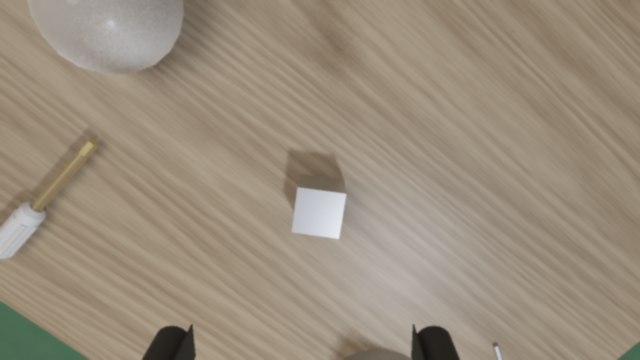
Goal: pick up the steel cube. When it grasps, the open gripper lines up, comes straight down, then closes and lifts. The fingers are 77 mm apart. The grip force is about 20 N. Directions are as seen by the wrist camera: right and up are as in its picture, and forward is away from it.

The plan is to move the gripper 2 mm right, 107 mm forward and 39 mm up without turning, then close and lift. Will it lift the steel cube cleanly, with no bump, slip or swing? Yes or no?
Yes

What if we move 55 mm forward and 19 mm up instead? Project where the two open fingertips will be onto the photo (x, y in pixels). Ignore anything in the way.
(225, 260) and (388, 260)

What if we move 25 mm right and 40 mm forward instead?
(275, 309) and (451, 309)

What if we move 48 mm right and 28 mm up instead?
(328, 262) and (546, 262)

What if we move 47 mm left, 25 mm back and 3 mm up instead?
(17, 358) and (271, 359)
